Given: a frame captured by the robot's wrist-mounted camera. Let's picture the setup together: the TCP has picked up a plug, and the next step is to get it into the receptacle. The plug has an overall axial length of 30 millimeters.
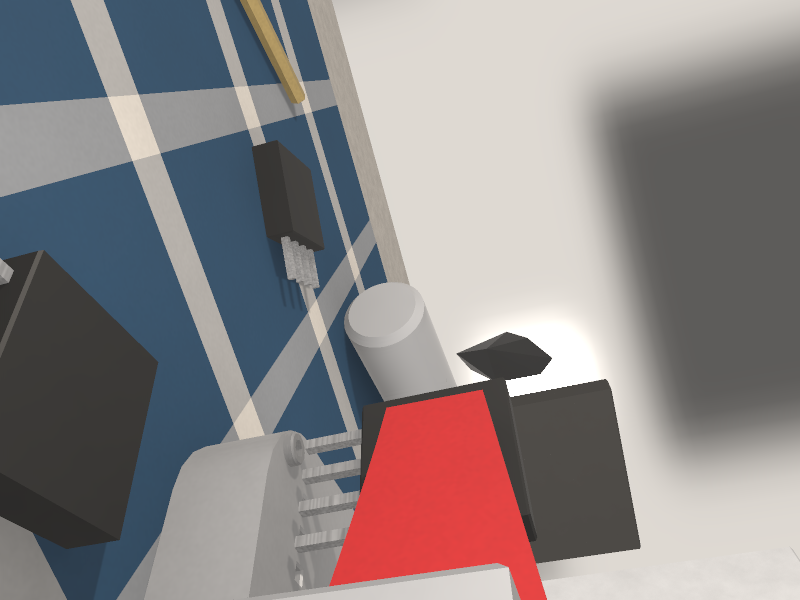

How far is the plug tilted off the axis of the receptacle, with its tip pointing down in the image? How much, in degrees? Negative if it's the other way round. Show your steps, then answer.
Tip at (302, 493)
30 mm back along its center line: (519, 452)
If it were straight, that would be at (519, 455)
The difference has a component of 2.6 px up in the image
At about 7.98 px/mm, that's 2.6 / 7.98 = 0.3 mm
Its tail end leans asin(0.3 / 30) = 1° that way, so its tip points down in the image
=> 1
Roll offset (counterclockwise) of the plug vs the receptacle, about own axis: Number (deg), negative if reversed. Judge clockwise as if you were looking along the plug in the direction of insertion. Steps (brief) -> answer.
Across its tip, its midline runs from (296, 550) to (307, 443)
Matched to the receptacle, that would run from (297, 551) to (307, 442)
So it's rolled about 2° clockwise
=> -2
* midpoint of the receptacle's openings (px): (301, 555)
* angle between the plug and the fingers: 91°
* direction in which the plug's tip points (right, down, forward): [-0.96, 0.22, 0.17]
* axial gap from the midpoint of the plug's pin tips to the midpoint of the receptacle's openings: 1.4 mm
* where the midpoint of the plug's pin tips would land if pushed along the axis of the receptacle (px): (293, 494)
